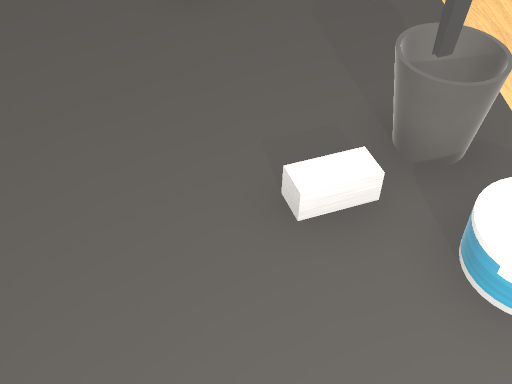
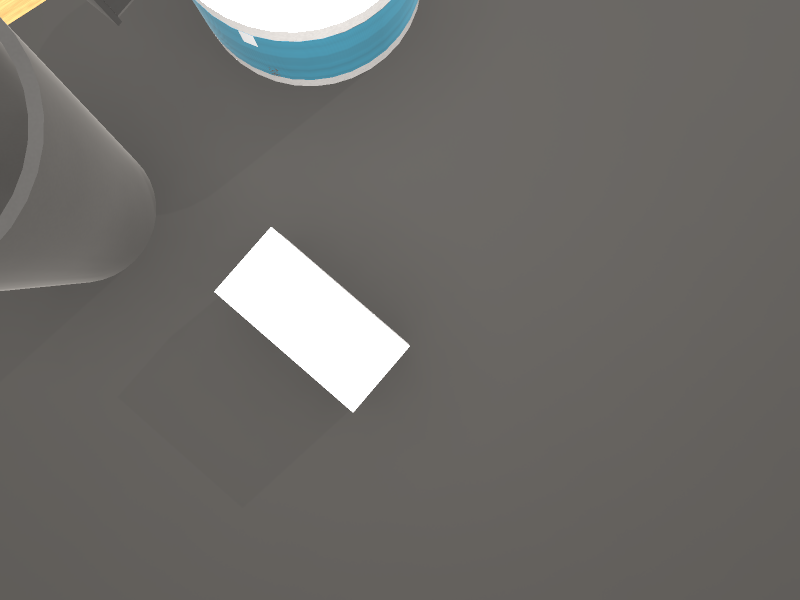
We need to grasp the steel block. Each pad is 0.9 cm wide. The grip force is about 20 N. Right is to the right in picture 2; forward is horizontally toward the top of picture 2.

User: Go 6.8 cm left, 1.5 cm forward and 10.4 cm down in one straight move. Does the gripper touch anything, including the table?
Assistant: Yes
